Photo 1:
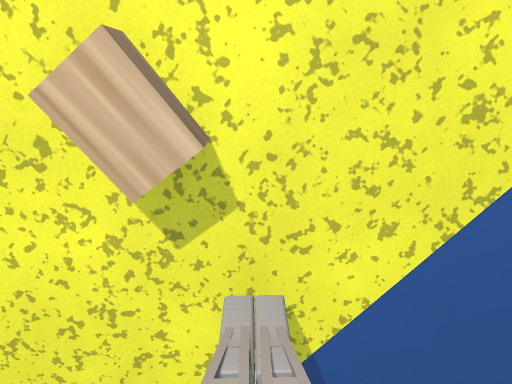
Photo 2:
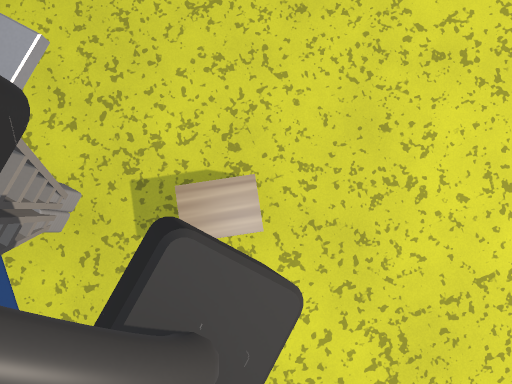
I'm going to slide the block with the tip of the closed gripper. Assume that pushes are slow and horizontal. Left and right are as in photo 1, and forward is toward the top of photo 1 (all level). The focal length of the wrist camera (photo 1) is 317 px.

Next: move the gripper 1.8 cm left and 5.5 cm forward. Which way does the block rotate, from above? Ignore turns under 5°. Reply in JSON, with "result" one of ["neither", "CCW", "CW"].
{"result": "CCW"}
